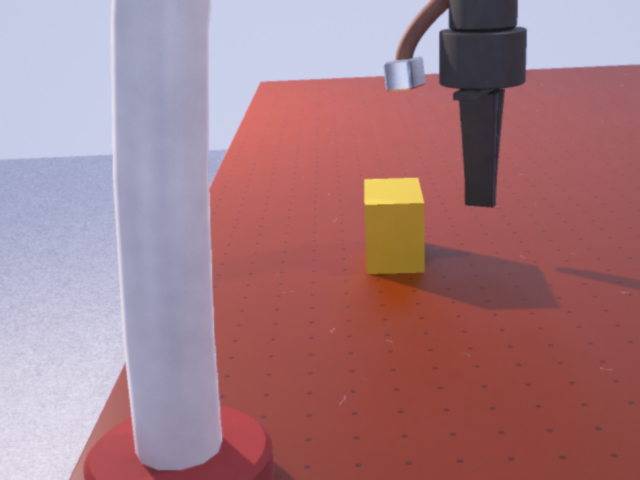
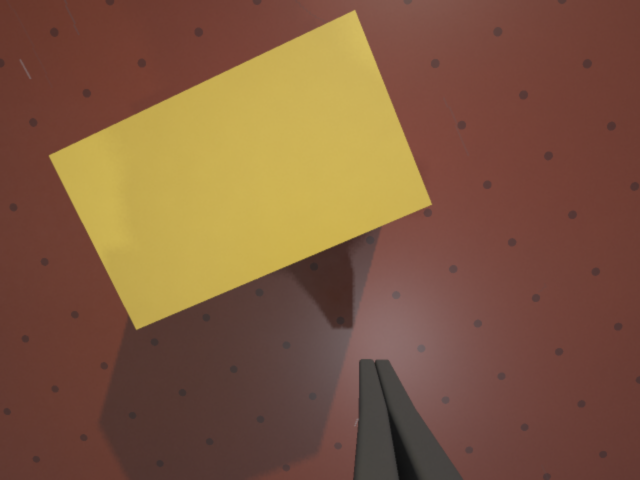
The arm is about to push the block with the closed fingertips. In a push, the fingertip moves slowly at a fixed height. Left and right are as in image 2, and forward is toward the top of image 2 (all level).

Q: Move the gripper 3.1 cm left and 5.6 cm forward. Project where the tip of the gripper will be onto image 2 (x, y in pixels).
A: [267, 207]

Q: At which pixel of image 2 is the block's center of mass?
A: [263, 186]

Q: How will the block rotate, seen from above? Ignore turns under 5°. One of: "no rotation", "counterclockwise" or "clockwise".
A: no rotation

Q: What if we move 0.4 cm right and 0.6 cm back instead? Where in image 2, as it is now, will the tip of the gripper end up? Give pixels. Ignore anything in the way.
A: [388, 417]

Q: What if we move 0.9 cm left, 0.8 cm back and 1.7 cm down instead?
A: [342, 389]
